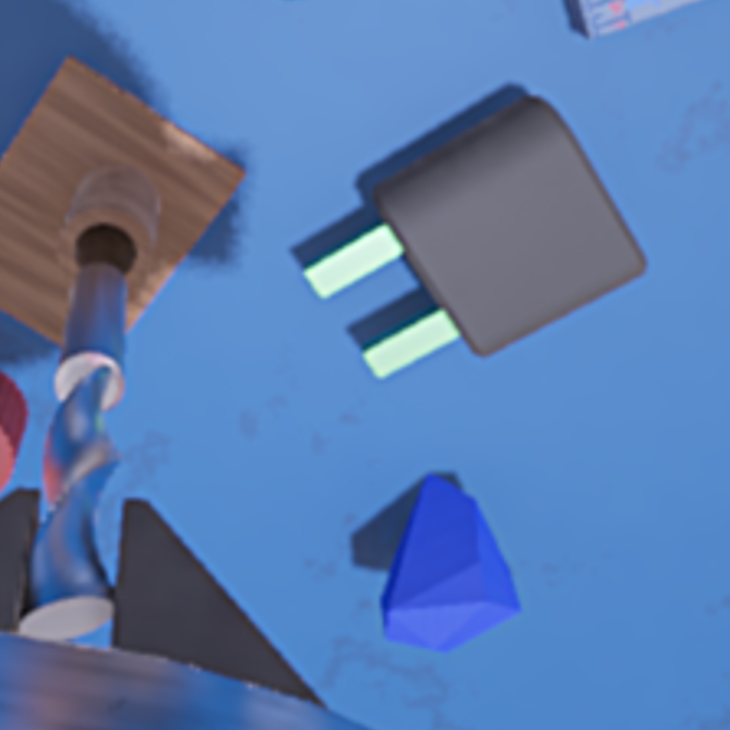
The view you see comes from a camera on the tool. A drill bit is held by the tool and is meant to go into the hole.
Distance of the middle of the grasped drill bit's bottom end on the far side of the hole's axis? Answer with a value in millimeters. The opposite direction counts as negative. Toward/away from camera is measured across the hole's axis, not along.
3.6

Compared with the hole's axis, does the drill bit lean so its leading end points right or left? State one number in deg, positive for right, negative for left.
-3.3

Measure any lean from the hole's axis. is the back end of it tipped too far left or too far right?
right

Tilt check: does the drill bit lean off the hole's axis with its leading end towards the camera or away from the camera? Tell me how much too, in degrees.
away, 4.0 degrees

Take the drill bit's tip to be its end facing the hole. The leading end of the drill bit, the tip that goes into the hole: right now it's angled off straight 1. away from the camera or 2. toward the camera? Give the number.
1

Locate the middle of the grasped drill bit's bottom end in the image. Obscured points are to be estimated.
x=99, y=286

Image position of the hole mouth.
x=105, y=252

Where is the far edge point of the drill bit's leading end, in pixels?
x=94, y=305

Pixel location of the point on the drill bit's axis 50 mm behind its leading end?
x=83, y=446

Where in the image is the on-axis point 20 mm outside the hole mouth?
x=92, y=304

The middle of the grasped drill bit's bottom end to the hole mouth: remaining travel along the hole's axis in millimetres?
6.4 mm

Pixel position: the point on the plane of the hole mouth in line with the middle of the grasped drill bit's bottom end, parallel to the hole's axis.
x=103, y=270

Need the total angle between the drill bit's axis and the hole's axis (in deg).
5.2 degrees
